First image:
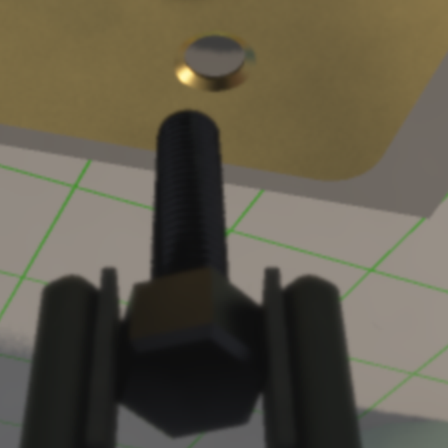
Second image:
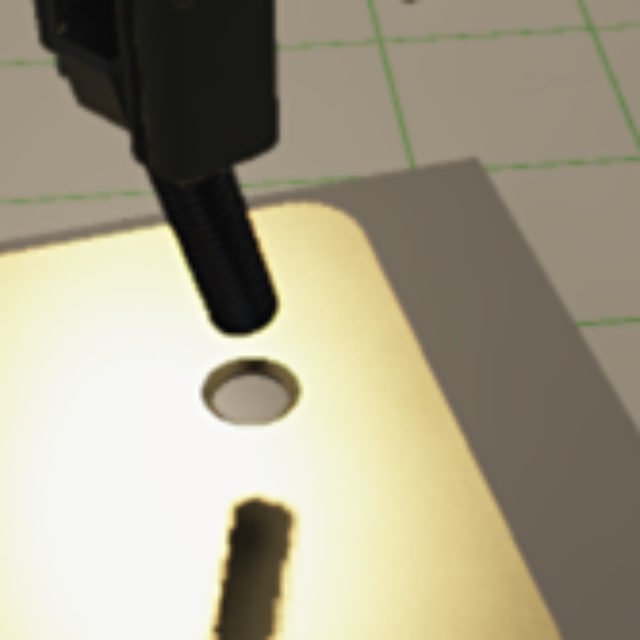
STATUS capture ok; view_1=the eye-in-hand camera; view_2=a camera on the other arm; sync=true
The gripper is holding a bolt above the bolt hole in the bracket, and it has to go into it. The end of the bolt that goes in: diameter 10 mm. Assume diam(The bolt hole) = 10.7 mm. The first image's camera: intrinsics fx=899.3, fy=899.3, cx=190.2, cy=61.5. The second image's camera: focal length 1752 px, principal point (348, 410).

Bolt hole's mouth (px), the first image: (214, 62)
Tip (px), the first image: (188, 134)
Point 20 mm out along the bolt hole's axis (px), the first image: (217, 148)
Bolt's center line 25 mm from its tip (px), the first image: (189, 238)
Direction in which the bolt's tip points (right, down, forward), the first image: [-0.01, -0.47, 0.88]
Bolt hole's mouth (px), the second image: (250, 391)
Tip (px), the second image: (245, 311)
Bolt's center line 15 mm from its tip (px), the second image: (214, 232)
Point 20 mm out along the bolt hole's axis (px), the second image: (247, 281)
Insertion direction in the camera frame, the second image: [-0.02, 0.70, 0.71]
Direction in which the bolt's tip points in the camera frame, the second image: [0.20, 0.59, 0.78]
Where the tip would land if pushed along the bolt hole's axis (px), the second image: (248, 419)
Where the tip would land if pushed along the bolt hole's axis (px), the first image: (188, 49)

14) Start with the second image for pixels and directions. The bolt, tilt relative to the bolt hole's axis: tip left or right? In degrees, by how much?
Right, 13 deg

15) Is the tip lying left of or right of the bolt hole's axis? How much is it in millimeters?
Left, 0.4 mm

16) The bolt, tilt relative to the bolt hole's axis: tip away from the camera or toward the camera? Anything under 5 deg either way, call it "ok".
Away

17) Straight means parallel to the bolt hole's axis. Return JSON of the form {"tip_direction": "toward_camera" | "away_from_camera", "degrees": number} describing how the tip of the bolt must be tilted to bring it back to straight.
{"tip_direction": "toward_camera", "degrees": 7}

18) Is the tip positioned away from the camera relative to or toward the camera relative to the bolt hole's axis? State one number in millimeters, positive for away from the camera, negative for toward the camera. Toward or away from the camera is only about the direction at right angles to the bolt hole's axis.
-5.5
